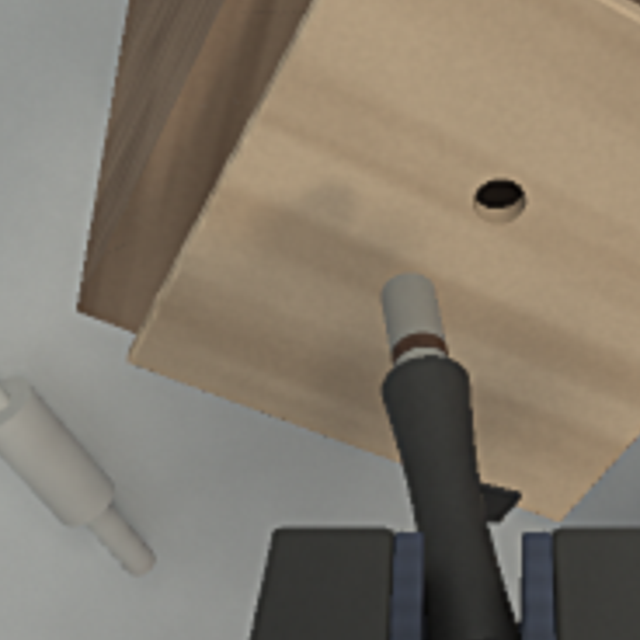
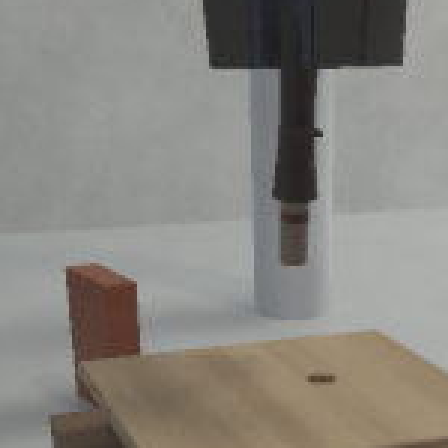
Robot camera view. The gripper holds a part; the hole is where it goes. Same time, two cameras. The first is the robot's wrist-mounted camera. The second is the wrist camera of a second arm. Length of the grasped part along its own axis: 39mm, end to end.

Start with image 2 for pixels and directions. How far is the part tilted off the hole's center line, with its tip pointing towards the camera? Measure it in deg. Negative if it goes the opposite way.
-8

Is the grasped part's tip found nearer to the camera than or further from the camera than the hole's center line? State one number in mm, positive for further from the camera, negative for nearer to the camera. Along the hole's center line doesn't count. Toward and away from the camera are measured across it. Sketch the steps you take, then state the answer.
Image 2: tip at [292, 261], hole at [321, 379]
Image 1: tip at [407, 292], hole at [499, 201]
Let g be the gap along the axis, d the offset away from image 2's camera, and s the offset to the right in image 2
s ≈ -4.9 mm
In image 2 it looks 19.6 mm out along the axis: 0.95 g + 0.32 d = 19.6
In image 1 it looks 6.6 mm out along the axis: 0.59 g - 0.69 d - 0.42 s = 6.6
Solving: g = 17.7 mm, d = 8.6 mm
=> 8.6

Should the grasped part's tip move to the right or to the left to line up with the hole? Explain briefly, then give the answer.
Tip at [292, 261], hole at [321, 379]
Gap along the axis ≈ 17.8 mm
Pushed straight in, it lands at [293, 362]
Its miss has a component of 28.4 px to the left
Scale that way ≈ 5.8 px/mm
Offset = 28.4 / 5.8 = 4.9 mm
=> Right

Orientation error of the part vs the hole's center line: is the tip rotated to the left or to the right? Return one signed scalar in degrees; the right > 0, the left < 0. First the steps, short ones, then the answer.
Tip at [292, 261]
30 mm back along its center line: [298, 73]
If it were straight, that would be at [292, 69]
The difference has a component of 6.3 px to the right
At about 6.46 px/mm, that's 6.3 / 6.46 = 1.0 mm
Its back end leans asin(1.0 / 30) = 2° that way, so its tip points to the left
=> -2
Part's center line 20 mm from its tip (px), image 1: [441, 470]
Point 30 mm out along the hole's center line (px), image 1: [521, 420]
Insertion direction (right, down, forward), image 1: [-0.05, -0.79, 0.61]
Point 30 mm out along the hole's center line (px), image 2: [323, 196]
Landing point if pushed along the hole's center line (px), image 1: [403, 169]

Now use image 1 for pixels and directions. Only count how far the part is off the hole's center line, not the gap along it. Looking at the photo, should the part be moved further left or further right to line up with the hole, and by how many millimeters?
Further right, 9.0 mm

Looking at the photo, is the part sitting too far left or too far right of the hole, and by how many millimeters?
Too far left, 9.0 mm

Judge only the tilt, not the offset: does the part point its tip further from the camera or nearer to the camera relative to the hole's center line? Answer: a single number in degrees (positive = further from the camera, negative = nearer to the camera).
-5
